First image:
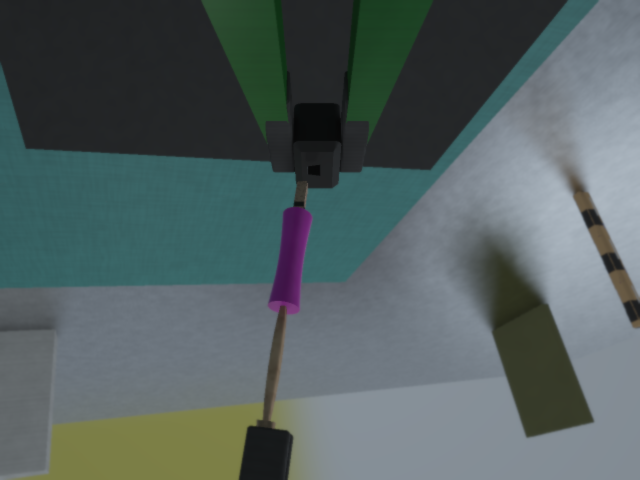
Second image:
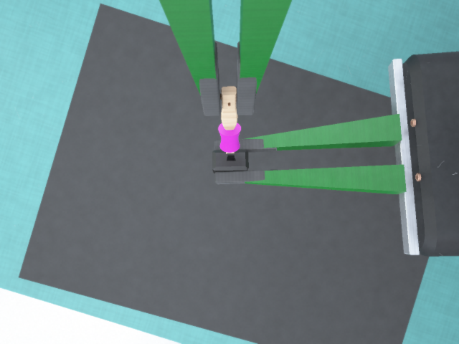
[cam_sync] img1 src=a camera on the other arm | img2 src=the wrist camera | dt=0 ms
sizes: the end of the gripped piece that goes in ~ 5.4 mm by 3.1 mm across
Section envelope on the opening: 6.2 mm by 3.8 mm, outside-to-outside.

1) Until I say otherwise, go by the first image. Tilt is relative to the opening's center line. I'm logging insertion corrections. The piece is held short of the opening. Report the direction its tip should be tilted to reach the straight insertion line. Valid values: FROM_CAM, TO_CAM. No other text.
FROM_CAM
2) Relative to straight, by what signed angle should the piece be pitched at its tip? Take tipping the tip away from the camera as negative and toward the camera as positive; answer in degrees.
-2.3°
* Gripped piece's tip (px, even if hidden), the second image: (230,151)
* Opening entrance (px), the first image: (313,170)
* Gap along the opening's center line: 4 mm
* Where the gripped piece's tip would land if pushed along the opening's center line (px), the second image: (229,152)
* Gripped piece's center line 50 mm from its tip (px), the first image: (277,346)
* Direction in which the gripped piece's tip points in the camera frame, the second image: [0.01, 0.26, 0.97]
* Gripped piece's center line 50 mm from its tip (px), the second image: (229,120)
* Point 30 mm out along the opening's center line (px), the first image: (313,259)
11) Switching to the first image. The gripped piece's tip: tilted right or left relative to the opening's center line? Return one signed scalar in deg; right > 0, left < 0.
6.9
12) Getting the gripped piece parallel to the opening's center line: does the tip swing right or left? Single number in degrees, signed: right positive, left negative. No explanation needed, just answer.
-6.9
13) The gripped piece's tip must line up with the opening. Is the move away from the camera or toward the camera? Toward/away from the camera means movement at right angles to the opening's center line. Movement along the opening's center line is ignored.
Toward
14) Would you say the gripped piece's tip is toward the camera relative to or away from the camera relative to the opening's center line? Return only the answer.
Away
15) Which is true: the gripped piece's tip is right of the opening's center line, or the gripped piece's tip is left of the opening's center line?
Left
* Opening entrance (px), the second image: (231,157)
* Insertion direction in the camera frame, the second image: [-0.03, 0.14, 0.99]
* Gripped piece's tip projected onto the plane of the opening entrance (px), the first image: (302,172)
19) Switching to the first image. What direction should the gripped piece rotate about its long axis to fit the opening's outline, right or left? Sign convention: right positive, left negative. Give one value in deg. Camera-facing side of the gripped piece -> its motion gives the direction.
0.0
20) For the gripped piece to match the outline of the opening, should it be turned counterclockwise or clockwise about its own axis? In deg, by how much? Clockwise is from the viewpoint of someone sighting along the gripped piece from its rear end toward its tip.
0.0 degrees
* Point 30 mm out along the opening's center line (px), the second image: (233,148)
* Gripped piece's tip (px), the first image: (302,184)
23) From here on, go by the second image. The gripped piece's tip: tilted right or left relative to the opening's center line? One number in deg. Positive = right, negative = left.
2.3
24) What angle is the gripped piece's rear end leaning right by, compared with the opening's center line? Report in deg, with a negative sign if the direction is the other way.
-2.3
